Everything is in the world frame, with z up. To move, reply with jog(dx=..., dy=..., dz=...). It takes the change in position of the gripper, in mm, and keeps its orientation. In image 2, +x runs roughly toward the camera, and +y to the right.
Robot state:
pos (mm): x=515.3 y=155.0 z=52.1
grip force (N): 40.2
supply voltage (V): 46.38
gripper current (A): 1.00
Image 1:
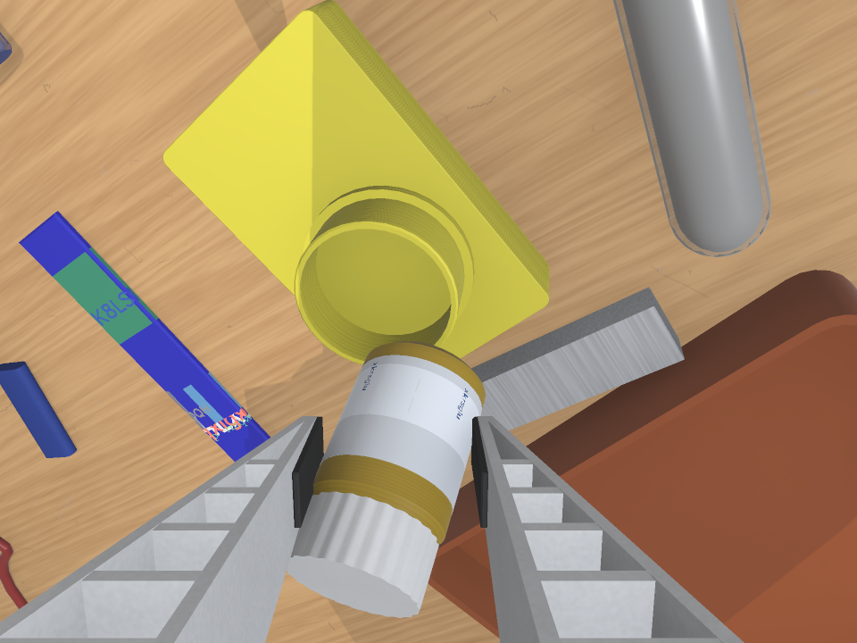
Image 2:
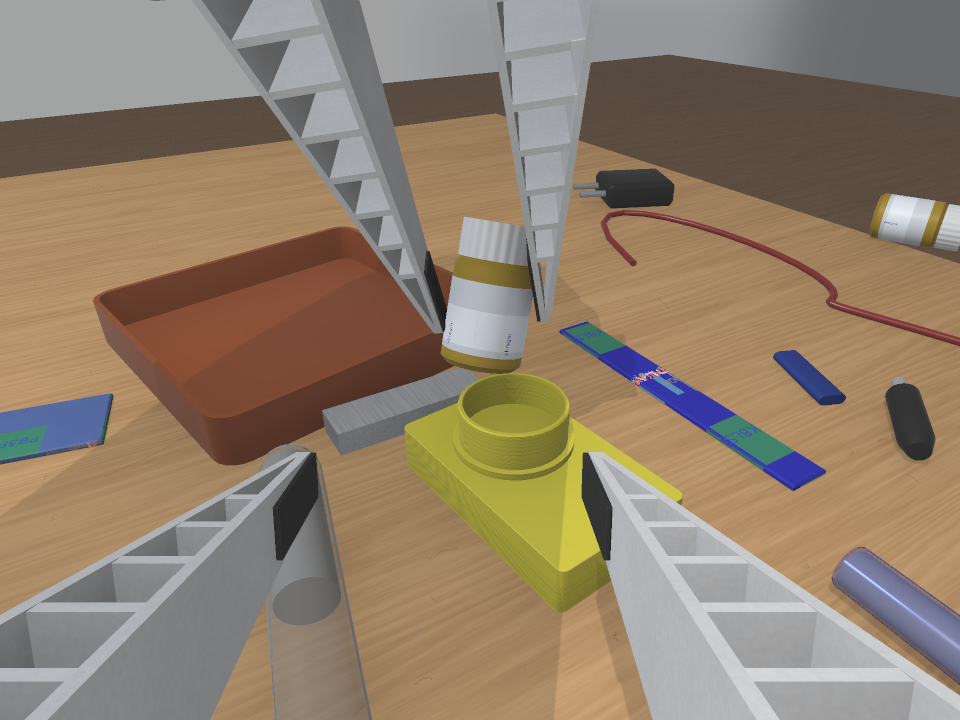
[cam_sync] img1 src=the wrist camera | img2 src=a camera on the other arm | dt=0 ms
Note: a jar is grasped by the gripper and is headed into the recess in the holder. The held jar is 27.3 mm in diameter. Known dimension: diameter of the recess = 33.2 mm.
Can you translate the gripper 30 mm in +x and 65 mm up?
jog(dx=30.0, dy=0.0, dz=65.0)

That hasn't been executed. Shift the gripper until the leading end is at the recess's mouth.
jog(dx=16.6, dy=10.1, dz=-4.4)

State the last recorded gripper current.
1.00 A
